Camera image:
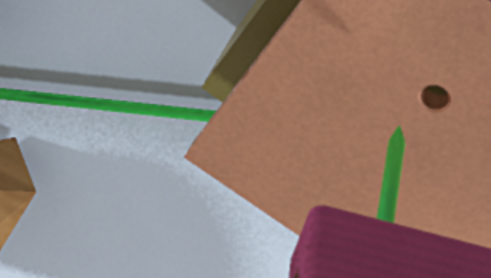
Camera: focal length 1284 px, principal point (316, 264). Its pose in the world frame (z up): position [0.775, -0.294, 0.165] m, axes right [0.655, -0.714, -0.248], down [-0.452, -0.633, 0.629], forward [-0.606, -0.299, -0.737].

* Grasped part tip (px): (399, 126)
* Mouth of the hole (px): (434, 98)
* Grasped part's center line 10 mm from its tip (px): (391, 182)
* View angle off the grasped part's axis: 38°
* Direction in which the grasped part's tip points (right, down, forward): [0.14, -0.69, 0.71]
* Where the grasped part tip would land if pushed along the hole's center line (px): (413, 87)
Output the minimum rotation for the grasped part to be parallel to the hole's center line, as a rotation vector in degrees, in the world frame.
[-7, -2, 0]
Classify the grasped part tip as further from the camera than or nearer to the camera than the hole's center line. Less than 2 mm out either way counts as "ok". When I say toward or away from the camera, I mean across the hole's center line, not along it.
ok
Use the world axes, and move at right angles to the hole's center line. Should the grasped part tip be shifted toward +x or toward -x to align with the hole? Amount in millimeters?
+x, 0.9 mm
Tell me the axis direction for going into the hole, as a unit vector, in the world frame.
[0.00, 0.00, -1.00]
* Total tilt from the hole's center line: 7°
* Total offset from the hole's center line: 2.9 mm
